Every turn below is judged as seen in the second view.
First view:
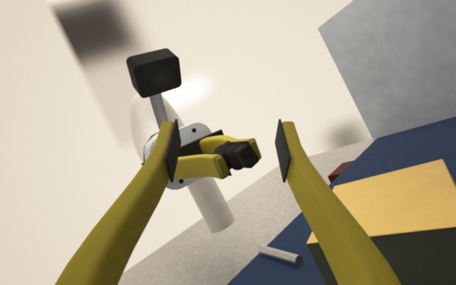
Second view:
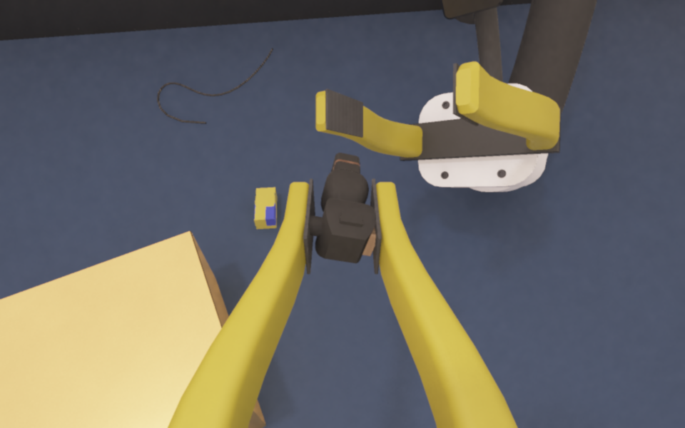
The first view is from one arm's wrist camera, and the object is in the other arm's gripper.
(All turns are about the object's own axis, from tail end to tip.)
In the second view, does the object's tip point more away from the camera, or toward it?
Away
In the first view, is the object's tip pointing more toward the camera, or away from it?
Toward
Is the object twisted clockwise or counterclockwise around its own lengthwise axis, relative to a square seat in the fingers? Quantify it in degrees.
13.6 degrees clockwise
